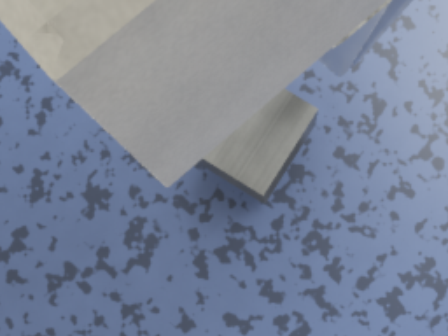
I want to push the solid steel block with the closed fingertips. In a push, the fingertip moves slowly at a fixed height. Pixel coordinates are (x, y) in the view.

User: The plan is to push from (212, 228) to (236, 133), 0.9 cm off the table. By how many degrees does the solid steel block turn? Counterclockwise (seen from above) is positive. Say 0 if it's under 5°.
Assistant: -22
